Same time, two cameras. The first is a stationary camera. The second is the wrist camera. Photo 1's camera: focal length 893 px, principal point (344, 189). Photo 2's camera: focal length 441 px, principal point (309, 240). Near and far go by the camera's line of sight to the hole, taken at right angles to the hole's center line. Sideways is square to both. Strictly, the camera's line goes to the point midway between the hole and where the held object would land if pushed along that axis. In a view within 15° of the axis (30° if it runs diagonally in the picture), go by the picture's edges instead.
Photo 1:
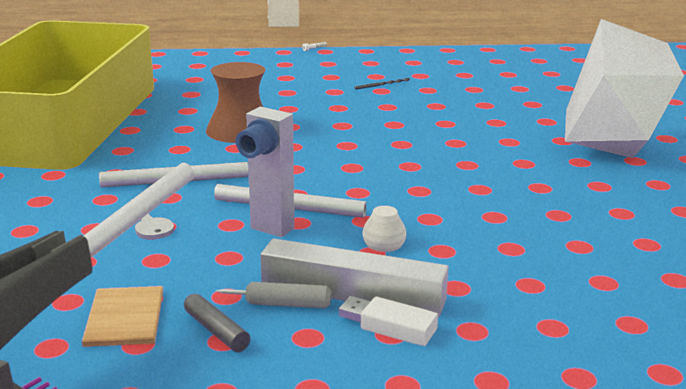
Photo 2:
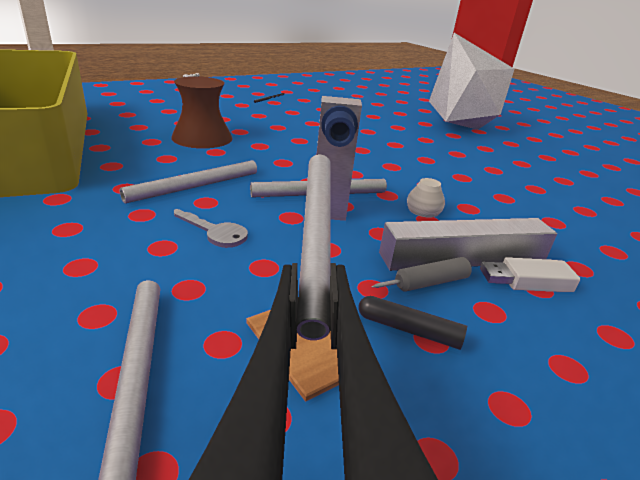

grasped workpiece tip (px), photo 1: (186, 171)
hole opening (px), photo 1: (247, 144)
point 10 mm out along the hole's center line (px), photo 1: (235, 151)
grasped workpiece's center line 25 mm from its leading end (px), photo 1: (153, 196)
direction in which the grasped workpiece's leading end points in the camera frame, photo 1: [0.49, -0.48, 0.73]
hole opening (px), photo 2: (340, 132)
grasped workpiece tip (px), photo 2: (319, 164)
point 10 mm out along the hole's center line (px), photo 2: (340, 139)
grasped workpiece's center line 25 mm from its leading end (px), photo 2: (318, 197)
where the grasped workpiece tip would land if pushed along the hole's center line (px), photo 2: (321, 136)
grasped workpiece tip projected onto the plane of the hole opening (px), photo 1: (233, 146)

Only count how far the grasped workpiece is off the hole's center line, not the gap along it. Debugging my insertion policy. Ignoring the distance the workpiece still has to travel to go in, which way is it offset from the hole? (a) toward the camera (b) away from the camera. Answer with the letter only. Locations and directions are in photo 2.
b

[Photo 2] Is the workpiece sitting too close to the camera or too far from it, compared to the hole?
Too far

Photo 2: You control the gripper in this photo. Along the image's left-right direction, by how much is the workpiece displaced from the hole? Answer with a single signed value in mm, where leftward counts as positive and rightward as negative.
+9.3 mm

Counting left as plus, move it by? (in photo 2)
-9.3 mm

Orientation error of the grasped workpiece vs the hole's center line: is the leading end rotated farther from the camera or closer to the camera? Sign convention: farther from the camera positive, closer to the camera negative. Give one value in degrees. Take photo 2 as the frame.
-7.7

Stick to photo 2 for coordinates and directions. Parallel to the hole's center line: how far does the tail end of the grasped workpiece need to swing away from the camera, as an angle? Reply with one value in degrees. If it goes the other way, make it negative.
-7.7

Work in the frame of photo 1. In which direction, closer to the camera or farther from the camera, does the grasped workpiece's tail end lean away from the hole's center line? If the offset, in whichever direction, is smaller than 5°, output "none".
none

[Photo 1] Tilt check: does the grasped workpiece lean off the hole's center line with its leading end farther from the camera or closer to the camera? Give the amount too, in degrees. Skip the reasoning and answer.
3.8° closer
